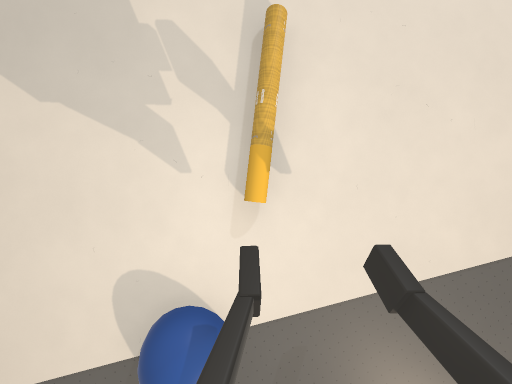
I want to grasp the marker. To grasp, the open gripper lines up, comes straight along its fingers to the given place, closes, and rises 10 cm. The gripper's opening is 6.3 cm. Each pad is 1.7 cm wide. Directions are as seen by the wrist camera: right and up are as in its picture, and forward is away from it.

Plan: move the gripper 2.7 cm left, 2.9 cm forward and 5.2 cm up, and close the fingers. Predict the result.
It's held firmly, and lifts cleanly.

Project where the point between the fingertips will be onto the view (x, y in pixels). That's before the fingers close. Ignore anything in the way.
(264, 170)

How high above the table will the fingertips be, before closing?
1.3 cm

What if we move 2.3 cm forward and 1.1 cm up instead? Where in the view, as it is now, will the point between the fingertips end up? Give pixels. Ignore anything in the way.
(303, 229)

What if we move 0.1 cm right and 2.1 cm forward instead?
(306, 246)
